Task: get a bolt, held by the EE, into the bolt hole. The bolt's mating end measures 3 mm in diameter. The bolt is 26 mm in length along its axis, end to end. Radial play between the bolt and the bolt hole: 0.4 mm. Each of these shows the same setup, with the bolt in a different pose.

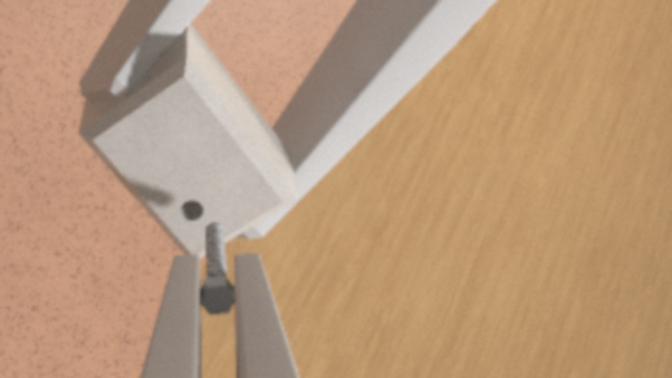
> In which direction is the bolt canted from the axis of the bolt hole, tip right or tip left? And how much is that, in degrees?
0°

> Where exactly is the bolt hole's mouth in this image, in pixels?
(192, 210)

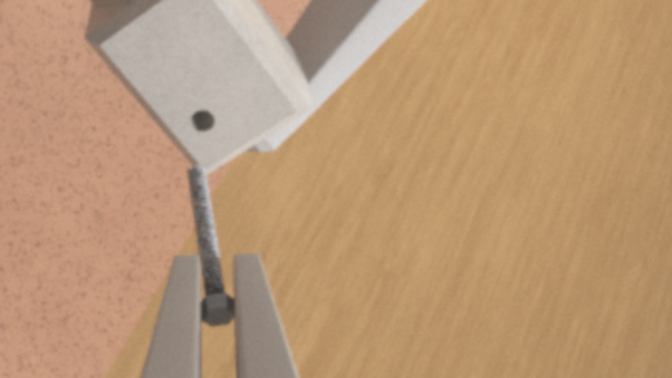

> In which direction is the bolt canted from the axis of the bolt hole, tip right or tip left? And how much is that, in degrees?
7° left

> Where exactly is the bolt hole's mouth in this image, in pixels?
(202, 121)

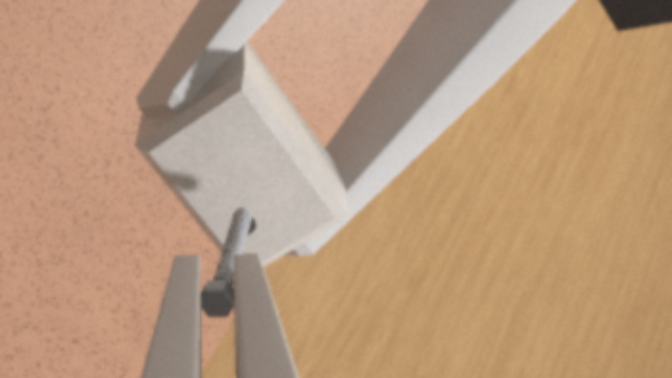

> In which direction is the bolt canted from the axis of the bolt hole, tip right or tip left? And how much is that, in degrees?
8° right

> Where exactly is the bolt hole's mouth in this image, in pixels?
(244, 225)

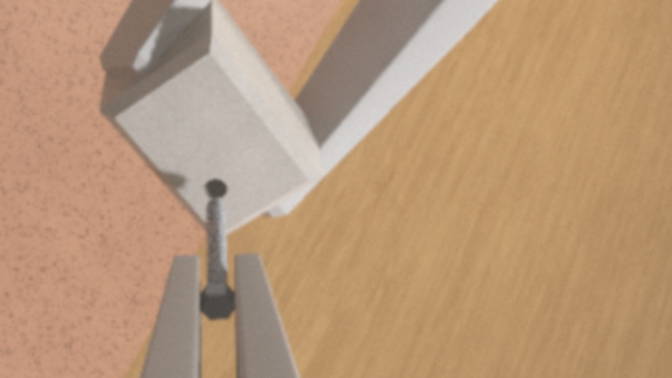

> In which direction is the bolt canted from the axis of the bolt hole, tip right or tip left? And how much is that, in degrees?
0°

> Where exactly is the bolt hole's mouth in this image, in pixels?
(215, 189)

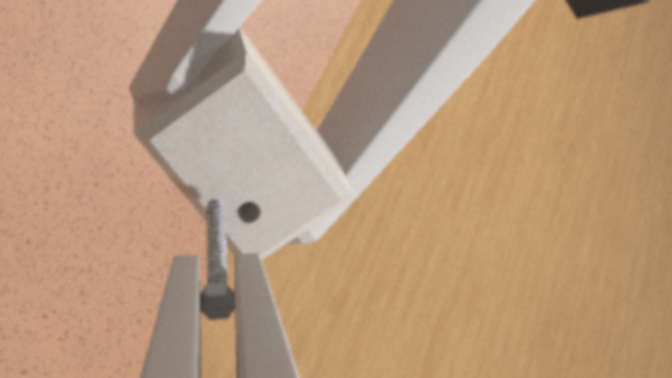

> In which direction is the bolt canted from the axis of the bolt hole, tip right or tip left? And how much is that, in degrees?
5° right

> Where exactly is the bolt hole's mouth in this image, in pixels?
(248, 212)

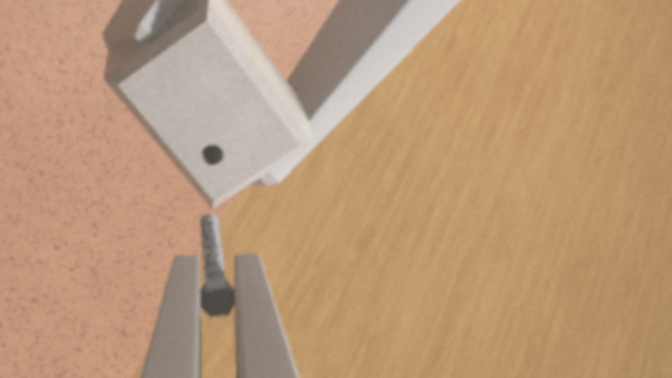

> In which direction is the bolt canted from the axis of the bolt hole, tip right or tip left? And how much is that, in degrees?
1° left

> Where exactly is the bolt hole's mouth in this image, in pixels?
(212, 154)
